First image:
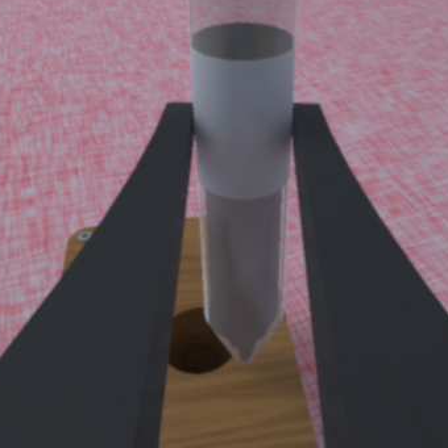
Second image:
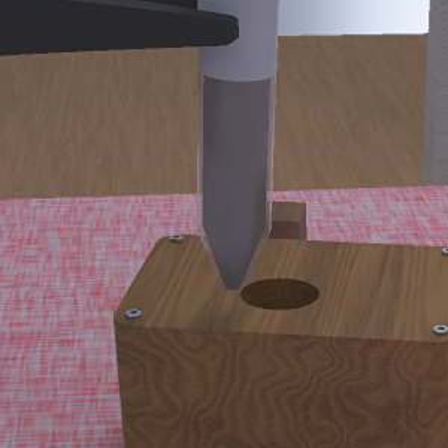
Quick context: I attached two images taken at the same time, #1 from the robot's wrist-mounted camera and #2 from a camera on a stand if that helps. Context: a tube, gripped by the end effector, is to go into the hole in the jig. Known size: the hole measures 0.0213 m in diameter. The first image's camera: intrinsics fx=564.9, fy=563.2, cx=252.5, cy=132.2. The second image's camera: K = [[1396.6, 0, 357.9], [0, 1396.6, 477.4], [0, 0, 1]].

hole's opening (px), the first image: (198, 339)
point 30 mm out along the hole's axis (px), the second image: (278, 185)
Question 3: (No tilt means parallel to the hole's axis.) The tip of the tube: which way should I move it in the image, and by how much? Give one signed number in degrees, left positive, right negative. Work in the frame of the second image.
-3°
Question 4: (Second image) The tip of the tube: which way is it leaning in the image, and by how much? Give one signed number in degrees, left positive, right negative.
3°
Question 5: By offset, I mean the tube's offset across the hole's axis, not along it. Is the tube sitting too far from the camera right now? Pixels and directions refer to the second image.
No
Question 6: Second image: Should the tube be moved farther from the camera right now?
Yes
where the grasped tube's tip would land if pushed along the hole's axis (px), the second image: (233, 308)
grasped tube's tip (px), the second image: (232, 289)
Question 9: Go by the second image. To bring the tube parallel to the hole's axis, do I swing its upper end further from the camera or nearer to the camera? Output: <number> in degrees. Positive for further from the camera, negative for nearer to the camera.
0
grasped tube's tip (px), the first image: (244, 356)
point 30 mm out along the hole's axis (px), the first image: (194, 260)
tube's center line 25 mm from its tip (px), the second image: (234, 197)
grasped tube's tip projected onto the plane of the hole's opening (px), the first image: (244, 368)
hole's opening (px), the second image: (279, 293)
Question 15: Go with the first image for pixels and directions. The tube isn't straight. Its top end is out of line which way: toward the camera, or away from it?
away
